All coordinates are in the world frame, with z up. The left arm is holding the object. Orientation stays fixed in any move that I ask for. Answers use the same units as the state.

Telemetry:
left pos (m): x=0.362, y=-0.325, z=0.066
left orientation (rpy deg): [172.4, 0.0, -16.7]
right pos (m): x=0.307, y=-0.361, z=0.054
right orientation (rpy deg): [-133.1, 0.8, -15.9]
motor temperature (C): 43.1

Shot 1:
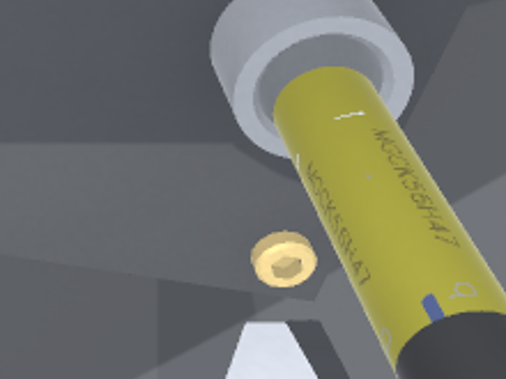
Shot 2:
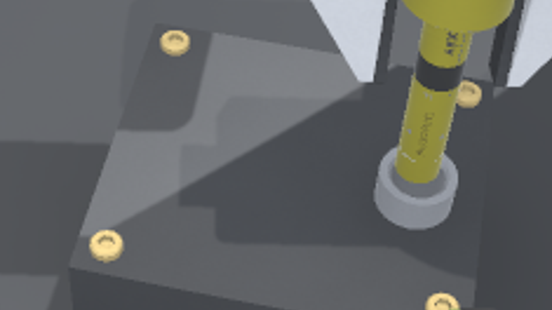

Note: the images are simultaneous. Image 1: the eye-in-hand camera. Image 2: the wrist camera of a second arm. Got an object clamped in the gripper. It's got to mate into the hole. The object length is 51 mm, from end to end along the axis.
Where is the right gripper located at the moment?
x=0.307, y=-0.361, z=0.054
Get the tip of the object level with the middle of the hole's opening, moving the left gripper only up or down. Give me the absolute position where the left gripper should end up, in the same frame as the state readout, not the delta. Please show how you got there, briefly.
Now at x=0.362, y=-0.325, z=0.066
Move by x=0.000, y=0.000, z=-0.002
x: 0.362 + 0.000 = 0.362
y: -0.325 + 0.000 = -0.325
z: 0.066 - 0.002 = 0.064
Answer: x=0.362, y=-0.325, z=0.064
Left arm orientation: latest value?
[172.4, 0.0, -16.7]
